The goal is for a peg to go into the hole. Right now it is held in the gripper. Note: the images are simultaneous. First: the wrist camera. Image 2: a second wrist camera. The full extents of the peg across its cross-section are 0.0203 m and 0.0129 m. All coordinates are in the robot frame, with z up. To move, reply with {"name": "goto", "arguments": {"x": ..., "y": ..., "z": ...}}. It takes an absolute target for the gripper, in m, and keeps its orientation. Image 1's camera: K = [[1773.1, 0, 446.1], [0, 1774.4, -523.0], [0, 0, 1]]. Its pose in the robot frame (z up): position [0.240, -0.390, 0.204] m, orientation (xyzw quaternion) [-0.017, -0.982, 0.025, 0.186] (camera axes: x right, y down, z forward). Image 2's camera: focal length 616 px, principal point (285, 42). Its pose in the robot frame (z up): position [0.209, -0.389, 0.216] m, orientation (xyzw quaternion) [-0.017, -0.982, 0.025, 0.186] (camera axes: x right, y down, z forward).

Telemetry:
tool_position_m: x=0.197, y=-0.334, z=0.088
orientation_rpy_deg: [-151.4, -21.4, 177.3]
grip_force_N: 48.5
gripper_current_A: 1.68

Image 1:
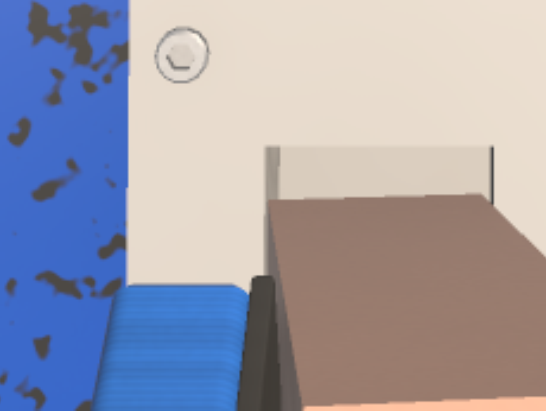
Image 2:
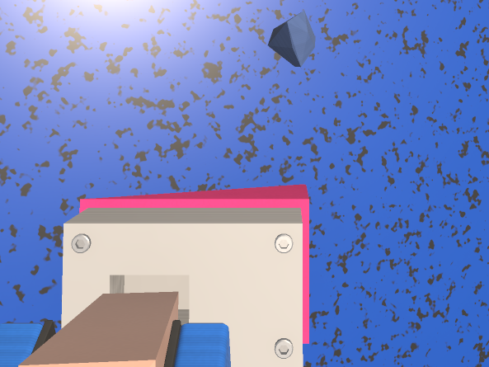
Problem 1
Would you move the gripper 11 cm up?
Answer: {"name": "goto", "arguments": {"x": 0.197, "y": -0.334, "z": 0.198}}
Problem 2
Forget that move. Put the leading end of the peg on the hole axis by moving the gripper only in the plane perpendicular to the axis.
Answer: {"name": "goto", "arguments": {"x": 0.197, "y": -0.334, "z": 0.088}}
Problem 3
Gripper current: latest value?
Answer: 1.68 A
